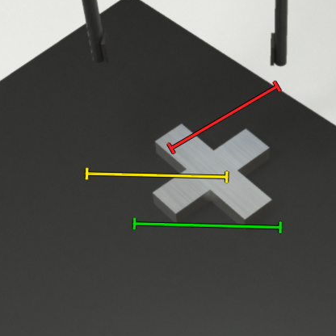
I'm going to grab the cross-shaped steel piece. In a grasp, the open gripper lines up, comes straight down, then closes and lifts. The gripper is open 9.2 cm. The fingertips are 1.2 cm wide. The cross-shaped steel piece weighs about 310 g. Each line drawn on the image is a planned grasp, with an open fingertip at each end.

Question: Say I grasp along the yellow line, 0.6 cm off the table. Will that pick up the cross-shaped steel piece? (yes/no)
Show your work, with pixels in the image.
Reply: Open fingertips: (86, 173) and (226, 176)
Way in: a finger hits the cross-shaped steel piece at (229, 165).
Answer: no
